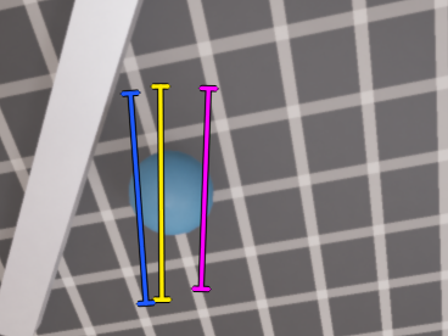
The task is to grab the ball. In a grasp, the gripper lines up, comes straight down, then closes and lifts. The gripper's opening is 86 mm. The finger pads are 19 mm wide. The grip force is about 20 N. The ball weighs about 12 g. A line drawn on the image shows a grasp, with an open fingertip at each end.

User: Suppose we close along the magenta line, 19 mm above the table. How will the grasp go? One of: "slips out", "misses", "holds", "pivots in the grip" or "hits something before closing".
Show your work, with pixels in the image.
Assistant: Open fingertips: (201, 288) and (208, 88)
Way in: clear.
The fingers overlap it by 14 mm from their tips.
Width at the pads: 32 mm
Once gripped, the pads press on it about 20° from head-on.
Weight: about 12 g
Center of mass: (171, 193), 10 mm horizontally from the middle of where it's gripped
The pads can hold that.
Answer: holds
